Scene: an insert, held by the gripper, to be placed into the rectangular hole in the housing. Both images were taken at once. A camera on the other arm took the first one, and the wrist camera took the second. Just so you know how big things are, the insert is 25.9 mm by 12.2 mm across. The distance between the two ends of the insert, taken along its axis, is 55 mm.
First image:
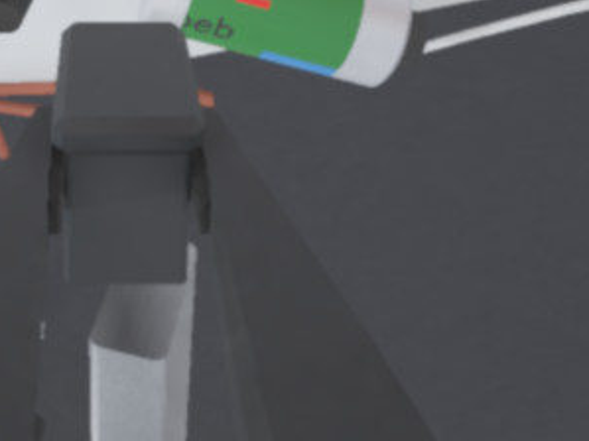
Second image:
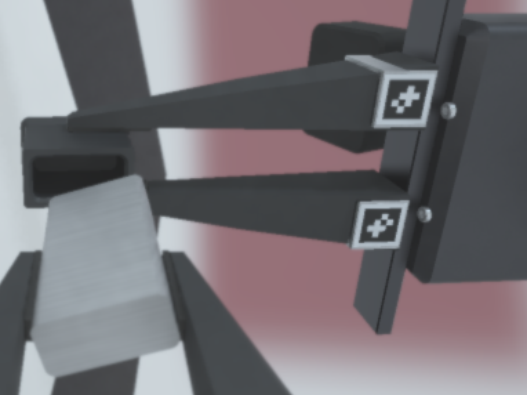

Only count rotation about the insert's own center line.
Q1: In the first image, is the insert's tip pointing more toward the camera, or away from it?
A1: Toward
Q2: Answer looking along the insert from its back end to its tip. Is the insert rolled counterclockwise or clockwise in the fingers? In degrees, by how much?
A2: Counterclockwise, 17°
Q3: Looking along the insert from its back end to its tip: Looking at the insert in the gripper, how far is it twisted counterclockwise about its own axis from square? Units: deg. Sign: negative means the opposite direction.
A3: 17
